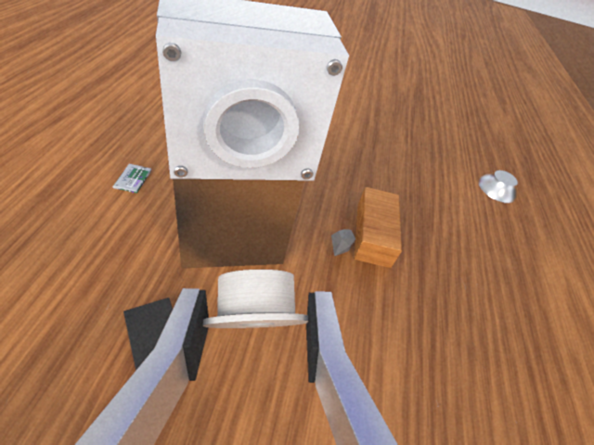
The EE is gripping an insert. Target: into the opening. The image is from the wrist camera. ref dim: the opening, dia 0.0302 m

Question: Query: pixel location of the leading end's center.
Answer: (256, 277)
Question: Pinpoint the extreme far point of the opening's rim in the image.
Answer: (255, 157)
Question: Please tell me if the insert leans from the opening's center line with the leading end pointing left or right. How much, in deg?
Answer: 7 deg right
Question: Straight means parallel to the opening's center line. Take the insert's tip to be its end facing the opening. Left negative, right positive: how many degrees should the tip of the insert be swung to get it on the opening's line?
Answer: -7°
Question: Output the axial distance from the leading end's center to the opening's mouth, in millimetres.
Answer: 68
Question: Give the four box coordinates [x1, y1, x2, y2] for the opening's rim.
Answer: [220, 103, 284, 157]
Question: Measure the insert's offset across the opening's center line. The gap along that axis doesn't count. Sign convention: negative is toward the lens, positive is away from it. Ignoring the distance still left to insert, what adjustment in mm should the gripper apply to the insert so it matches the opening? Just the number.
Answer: -17
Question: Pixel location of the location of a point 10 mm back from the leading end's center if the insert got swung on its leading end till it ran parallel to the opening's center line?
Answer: (259, 300)
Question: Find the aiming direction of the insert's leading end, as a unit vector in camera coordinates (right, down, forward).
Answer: [-0.05, -0.94, 0.33]
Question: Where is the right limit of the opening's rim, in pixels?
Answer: (284, 128)
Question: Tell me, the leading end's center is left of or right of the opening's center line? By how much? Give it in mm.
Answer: 7 mm left
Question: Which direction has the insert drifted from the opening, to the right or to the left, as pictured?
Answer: It has drifted to the left.
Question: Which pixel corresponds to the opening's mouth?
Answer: (252, 131)
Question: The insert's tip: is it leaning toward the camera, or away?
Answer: toward
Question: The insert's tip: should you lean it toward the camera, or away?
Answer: away
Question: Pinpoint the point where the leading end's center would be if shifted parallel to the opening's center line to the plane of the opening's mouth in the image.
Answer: (242, 161)
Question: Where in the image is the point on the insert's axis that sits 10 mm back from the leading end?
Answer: (256, 303)
